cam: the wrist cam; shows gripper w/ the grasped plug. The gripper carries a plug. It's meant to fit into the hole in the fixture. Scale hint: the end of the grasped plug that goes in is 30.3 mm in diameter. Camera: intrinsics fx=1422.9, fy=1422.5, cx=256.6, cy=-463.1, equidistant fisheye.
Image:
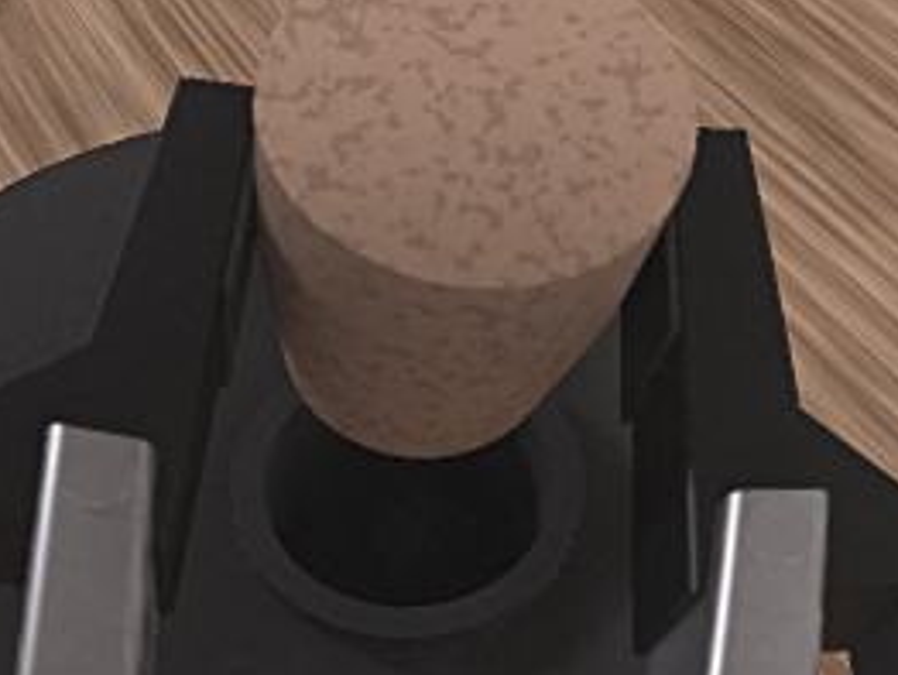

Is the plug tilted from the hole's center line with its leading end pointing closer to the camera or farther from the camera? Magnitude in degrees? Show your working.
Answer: If it were straight, the plug would be seen about 31° from end-on
It's seen about 29° from end-on
Its back end leans 31 - 29 = 2° closer to the camera, so its leading end points farther from the camera
Answer: 2 degrees farther
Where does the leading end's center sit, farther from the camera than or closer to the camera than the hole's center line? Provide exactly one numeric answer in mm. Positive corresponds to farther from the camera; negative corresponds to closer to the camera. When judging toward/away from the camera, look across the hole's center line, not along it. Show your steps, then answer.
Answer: Leading end at (419, 338), hole at (408, 480)
Gap along the axis ≈ 31.7 mm
Pushed straight in, it lands at (409, 480)
Its miss has a component of 0.2 px closer to the camera
Scale that way ≈ 7.95 px/mm
Offset = 0.2 / 7.95 = 0.0 mm
Answer: 0.0
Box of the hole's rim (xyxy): [263, 363, 552, 606]
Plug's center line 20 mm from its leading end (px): (449, 222)
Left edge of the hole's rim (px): (263, 470)
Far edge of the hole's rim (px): (416, 363)
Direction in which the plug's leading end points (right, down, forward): [-0.03, 0.87, 0.49]
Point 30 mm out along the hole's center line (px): (417, 347)
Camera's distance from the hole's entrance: 16.3 cm
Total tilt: 5 degrees
